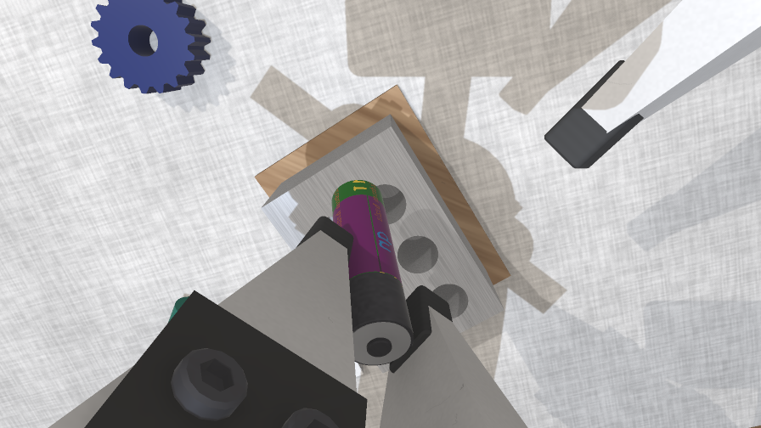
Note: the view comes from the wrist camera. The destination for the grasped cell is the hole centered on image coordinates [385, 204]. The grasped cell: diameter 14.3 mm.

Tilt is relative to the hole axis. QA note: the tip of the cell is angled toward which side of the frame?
Left
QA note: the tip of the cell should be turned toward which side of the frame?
Right
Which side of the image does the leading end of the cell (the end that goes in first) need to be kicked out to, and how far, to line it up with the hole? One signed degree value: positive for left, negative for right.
-9.4°
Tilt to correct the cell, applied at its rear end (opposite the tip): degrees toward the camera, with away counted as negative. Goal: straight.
17.4°
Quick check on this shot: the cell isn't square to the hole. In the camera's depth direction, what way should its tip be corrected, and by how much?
Away from the camera, 17.4°
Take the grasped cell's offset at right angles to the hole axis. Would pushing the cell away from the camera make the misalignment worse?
No
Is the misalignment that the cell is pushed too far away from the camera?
No
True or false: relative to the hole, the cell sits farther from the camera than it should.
False
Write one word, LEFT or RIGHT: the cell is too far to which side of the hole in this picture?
LEFT
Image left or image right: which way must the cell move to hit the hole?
Image right
